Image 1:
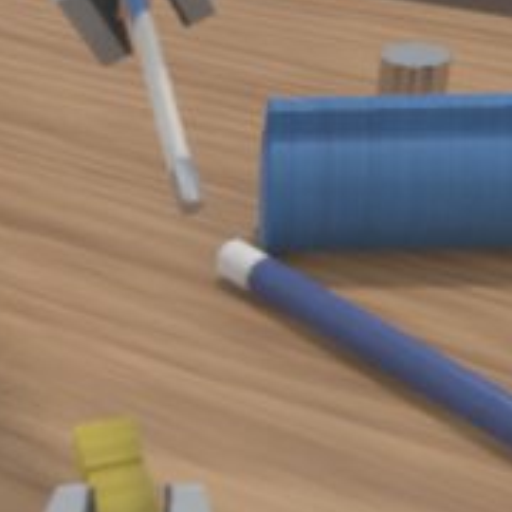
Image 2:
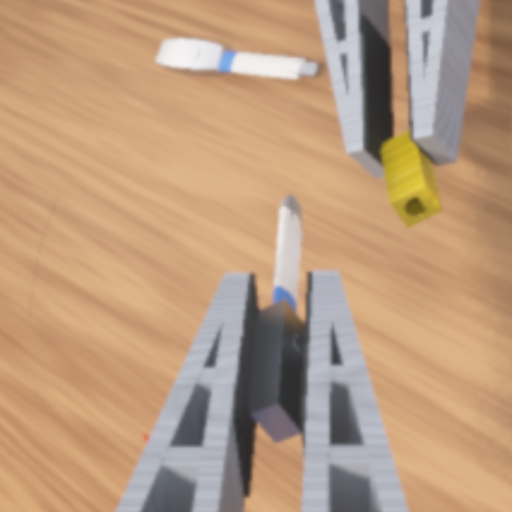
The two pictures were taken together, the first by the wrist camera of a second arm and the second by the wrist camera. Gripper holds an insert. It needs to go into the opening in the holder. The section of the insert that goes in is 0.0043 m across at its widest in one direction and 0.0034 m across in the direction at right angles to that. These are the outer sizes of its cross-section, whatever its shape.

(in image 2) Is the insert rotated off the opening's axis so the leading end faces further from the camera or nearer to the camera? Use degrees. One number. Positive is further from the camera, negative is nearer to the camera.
+2

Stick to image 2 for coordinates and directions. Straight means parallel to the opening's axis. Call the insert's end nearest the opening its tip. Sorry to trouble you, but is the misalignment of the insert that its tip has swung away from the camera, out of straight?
Yes

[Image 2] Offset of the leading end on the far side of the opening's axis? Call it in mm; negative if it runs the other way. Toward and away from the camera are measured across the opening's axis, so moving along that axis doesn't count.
-18

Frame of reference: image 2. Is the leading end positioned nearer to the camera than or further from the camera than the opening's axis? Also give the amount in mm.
18 mm nearer

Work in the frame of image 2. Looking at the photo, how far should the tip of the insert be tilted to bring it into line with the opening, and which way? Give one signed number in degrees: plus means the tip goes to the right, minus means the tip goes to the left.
-3°

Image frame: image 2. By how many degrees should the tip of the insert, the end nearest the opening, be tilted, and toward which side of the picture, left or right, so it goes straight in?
3° to the left

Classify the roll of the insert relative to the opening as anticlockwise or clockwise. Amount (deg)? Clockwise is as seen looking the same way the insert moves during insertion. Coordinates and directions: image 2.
Hard to tell from this view: somewhere between 21 deg clockwise and 13 deg anticlockwise. I'd look again from closer, or from another side.
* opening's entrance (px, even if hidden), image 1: (101, 433)
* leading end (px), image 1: (190, 207)
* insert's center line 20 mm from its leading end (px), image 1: (159, 87)
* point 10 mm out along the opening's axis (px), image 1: (86, 376)
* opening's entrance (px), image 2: (416, 207)
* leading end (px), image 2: (292, 202)
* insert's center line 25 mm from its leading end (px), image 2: (286, 280)
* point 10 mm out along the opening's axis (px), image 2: (421, 235)
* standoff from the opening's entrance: 18 mm
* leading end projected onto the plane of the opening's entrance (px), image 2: (290, 152)
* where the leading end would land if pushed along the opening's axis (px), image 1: (226, 318)

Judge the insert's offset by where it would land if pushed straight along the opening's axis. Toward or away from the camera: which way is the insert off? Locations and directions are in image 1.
Toward the camera

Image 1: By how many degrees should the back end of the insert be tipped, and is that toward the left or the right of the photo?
2°, toward the left.

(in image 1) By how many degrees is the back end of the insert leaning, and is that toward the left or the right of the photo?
2°, toward the right.

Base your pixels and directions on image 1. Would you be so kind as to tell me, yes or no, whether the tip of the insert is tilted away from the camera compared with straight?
Yes

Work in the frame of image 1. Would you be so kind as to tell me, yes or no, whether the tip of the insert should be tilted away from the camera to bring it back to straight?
No
